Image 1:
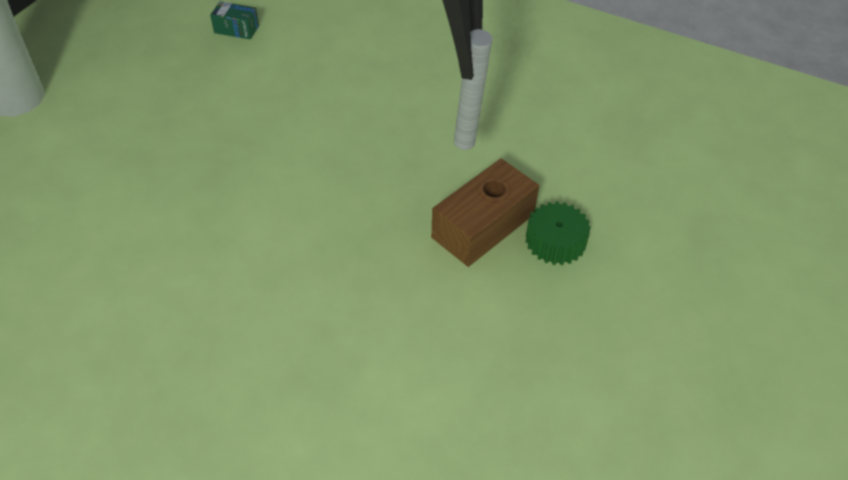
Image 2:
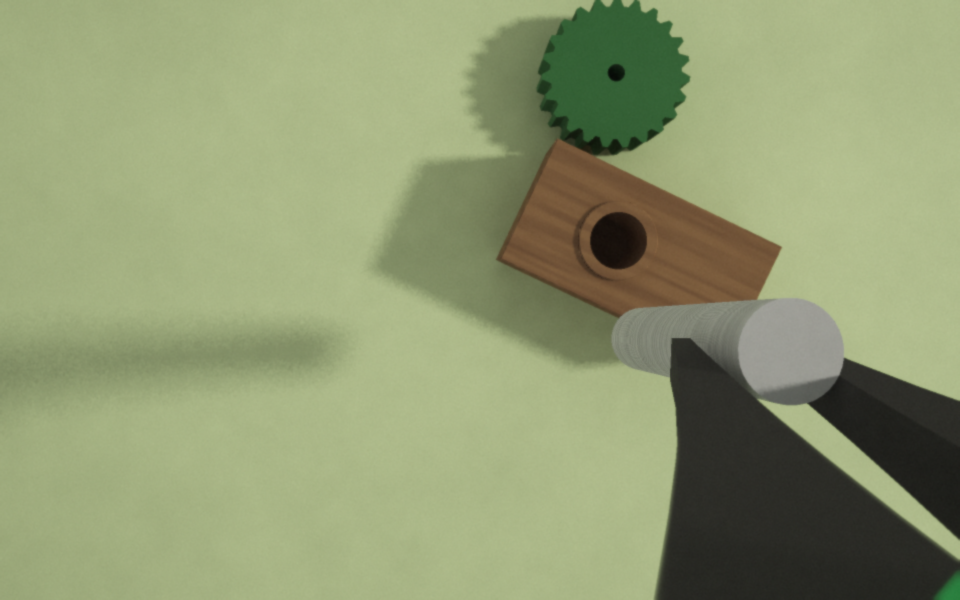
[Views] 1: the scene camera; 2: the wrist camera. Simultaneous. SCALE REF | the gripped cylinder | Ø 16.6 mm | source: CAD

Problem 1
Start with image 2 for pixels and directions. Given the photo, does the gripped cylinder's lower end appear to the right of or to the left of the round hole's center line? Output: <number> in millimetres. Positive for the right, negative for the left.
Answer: -0.8
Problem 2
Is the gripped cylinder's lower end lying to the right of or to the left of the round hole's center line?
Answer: Left
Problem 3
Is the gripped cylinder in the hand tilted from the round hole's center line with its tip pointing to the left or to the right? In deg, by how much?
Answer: Left, 1°
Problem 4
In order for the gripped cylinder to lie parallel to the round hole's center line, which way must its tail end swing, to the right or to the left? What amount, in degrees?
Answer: Left, 1°
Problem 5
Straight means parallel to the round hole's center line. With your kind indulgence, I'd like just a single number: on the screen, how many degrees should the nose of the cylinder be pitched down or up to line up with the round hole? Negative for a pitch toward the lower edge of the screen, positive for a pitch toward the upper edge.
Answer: +4°
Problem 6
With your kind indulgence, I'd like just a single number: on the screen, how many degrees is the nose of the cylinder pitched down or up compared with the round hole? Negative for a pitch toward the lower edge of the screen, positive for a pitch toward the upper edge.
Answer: -4°
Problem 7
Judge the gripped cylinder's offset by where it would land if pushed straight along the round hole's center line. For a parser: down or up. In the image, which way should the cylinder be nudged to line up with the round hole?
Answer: up
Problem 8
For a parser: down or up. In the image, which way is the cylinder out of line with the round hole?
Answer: down
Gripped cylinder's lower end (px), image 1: x=464, y=141
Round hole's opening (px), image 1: x=494, y=189
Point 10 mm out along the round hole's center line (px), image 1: x=495, y=180
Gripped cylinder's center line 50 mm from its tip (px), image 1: x=471, y=93
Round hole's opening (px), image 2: x=618, y=240
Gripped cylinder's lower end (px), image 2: x=642, y=338
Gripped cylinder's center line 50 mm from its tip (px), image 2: x=696, y=343
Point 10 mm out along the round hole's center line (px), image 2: x=624, y=239
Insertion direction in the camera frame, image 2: [-0.02, -0.04, 1.00]
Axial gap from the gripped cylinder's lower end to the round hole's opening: 41.1 mm
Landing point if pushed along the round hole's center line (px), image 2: x=615, y=328
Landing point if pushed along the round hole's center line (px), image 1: x=461, y=179
